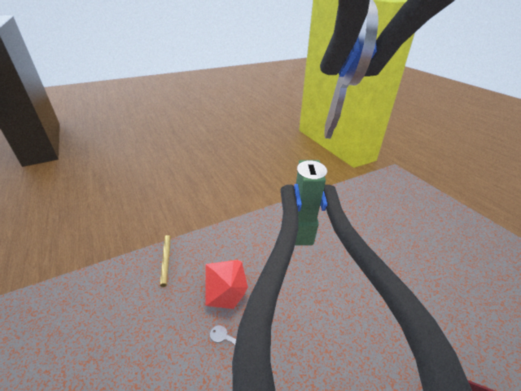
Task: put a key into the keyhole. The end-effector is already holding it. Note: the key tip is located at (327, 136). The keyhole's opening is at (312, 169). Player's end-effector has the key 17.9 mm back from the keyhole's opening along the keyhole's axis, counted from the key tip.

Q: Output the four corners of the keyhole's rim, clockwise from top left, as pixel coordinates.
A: (307, 164), (313, 164), (316, 175), (310, 175)
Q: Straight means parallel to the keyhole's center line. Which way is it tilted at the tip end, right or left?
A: left
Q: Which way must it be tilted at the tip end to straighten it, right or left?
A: right
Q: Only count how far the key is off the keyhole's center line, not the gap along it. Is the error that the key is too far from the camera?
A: Yes
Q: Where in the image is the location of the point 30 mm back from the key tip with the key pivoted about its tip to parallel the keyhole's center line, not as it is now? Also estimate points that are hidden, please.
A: (340, 71)
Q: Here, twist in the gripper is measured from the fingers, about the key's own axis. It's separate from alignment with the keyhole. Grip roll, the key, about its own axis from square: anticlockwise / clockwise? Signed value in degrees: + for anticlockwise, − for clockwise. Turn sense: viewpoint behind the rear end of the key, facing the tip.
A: -1
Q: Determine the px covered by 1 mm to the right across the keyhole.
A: 2.0
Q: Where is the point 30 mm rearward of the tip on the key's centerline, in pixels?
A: (345, 77)
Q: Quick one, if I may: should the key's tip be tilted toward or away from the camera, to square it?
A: Toward
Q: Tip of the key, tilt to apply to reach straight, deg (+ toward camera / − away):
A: 8°
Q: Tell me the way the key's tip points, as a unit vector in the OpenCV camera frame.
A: [-0.05, 0.62, 0.79]
